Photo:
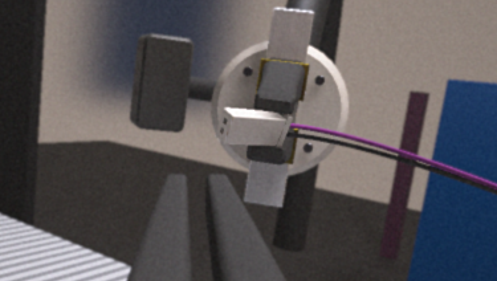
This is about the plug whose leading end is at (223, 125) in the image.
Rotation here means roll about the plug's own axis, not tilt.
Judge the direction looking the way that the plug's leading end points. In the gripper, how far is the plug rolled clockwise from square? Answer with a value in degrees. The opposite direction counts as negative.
-18

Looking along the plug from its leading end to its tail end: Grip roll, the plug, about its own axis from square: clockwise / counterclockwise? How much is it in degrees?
18° clockwise

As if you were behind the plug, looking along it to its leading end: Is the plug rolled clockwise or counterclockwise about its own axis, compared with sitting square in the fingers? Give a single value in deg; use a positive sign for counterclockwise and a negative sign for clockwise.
18

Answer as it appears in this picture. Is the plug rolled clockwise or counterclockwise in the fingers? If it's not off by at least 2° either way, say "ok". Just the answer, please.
Clockwise
